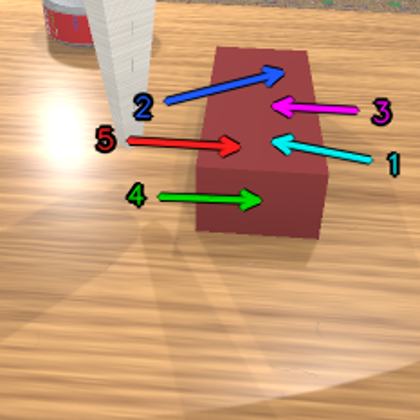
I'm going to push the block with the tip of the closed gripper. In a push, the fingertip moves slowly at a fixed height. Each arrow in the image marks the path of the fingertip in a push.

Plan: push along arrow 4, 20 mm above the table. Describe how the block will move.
It slides, and turns counterclockwise by about 20° (seen from above).
